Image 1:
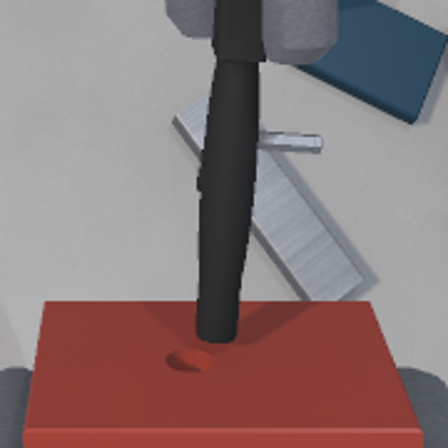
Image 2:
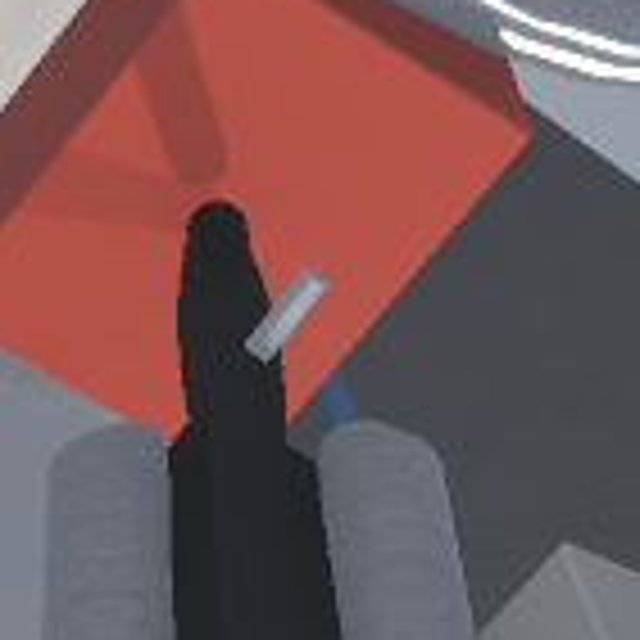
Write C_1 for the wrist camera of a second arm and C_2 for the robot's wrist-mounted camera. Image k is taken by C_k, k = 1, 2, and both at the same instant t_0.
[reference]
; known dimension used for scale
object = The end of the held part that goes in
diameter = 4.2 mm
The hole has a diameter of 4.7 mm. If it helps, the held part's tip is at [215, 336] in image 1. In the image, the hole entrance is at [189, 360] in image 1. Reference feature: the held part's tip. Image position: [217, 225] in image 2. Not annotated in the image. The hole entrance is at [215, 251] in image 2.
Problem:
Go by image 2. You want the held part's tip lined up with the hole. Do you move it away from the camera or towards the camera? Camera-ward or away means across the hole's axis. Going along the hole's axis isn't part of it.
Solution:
away
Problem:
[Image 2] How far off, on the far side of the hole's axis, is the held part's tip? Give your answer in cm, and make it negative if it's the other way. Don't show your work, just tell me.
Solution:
-0.31
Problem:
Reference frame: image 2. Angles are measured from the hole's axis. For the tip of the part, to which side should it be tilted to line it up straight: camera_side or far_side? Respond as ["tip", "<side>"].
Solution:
["tip", "camera_side"]
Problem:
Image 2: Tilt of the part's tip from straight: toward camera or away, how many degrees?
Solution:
Away, 5°
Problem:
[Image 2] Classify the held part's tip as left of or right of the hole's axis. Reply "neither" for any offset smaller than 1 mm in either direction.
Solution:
neither
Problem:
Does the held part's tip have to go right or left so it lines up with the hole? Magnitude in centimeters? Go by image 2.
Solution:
0.03 cm left
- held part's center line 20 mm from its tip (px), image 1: [231, 134]
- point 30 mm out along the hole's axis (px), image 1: [191, 56]
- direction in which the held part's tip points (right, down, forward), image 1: [-0.07, 0.99, 0.07]
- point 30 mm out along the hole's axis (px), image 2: [243, 552]
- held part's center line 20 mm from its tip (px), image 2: [233, 385]
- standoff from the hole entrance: 0.16 cm
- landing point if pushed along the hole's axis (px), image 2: [216, 212]
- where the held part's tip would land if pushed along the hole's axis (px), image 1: [215, 351]
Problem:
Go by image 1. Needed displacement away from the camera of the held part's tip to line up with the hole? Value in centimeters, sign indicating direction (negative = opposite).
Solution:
-0.19
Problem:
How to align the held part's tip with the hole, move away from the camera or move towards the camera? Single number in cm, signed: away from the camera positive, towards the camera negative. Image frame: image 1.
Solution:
-0.19
